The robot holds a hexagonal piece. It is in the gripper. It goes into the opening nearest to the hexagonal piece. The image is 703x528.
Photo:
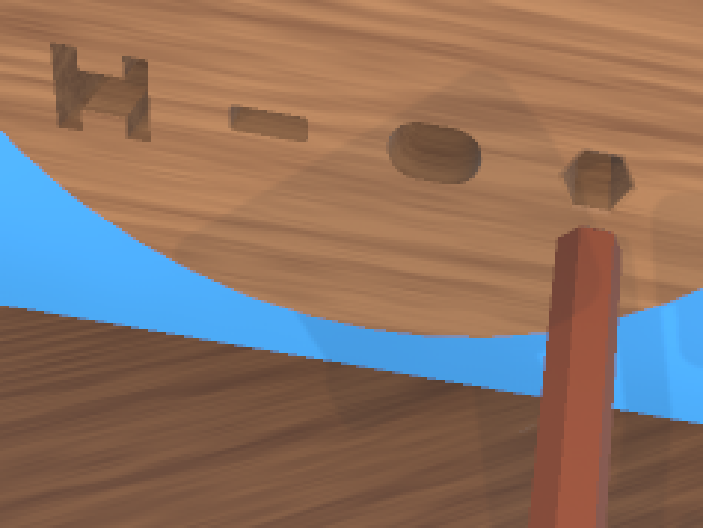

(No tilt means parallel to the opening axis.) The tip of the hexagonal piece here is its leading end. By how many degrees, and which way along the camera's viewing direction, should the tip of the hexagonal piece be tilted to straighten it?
21.7° away from the camera
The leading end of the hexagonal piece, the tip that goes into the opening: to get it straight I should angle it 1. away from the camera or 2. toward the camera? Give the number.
1
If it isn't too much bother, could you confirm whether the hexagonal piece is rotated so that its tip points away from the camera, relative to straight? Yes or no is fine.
No
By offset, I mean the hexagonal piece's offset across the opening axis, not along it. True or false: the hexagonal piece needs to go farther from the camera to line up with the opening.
False
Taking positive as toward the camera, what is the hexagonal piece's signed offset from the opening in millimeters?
-4 mm
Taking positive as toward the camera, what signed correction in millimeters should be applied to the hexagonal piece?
+4 mm
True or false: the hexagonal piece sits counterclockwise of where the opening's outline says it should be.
False.
